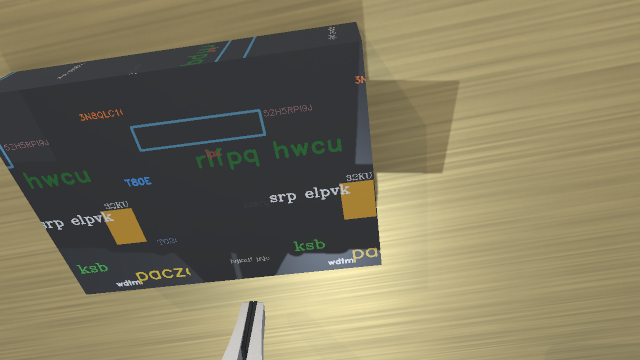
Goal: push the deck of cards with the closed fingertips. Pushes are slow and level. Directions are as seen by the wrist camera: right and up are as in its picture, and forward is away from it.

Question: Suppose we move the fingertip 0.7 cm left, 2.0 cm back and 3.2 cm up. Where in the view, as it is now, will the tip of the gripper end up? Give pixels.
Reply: (218, 215)

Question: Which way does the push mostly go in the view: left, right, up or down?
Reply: up

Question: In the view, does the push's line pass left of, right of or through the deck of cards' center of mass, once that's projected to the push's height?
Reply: Through it

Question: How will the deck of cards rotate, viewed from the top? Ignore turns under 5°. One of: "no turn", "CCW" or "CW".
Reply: no turn
